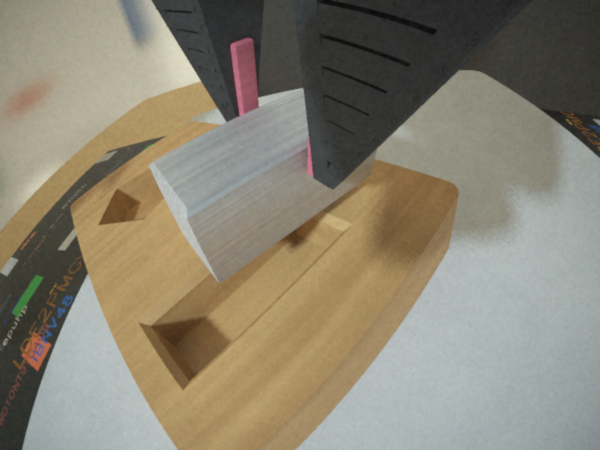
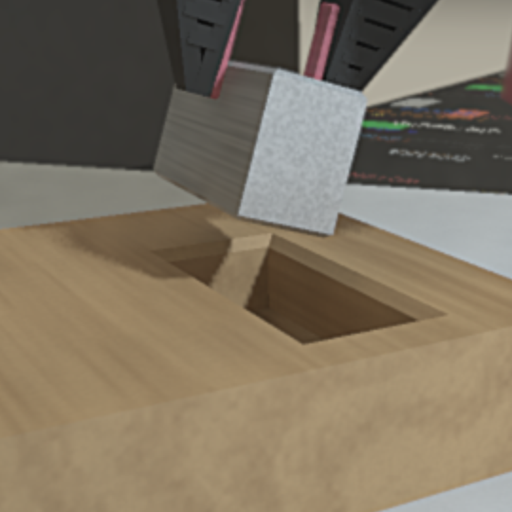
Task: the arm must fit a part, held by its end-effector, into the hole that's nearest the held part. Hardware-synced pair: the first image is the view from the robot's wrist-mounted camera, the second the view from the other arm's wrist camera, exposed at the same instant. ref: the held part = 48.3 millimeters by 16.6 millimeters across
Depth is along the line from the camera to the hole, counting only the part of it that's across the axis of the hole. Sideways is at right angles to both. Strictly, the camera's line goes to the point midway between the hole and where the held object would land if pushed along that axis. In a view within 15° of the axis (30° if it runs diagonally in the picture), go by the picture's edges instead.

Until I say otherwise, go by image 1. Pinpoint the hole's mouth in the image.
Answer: (242, 276)
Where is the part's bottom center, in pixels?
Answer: (282, 204)
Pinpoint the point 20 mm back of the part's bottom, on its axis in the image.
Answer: (279, 139)
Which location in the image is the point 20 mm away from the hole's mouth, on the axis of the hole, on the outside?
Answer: (209, 216)
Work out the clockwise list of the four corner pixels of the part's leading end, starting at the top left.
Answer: (189, 236), (327, 150), (365, 177), (221, 280)
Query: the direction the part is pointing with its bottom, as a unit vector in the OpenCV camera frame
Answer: [-0.01, 0.59, 0.81]
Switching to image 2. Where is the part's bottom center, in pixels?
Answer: (233, 204)
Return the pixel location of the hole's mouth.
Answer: (285, 279)
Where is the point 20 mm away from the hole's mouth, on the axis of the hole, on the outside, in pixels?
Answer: (284, 160)
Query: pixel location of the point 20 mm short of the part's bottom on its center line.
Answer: (261, 94)
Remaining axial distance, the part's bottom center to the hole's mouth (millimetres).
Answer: 9.2 mm
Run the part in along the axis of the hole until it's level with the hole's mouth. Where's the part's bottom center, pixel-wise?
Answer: (234, 254)
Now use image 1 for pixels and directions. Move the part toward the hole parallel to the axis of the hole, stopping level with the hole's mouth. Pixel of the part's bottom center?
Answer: (291, 230)
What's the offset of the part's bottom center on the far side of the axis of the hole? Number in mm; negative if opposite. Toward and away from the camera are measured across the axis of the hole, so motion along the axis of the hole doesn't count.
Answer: 8.2
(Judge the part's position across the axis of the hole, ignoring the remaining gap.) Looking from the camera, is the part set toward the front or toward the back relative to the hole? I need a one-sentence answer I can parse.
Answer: It is set toward the back.
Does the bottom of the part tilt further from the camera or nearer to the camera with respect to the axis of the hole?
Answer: further
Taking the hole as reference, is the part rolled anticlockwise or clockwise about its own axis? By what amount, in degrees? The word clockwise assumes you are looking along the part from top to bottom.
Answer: clockwise, 7°
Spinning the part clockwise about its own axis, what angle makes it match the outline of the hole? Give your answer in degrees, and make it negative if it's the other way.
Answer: -7
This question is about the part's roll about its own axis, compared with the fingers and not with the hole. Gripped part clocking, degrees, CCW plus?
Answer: -7°
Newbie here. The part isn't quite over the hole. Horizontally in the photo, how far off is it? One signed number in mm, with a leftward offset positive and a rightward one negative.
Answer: -16.3 mm
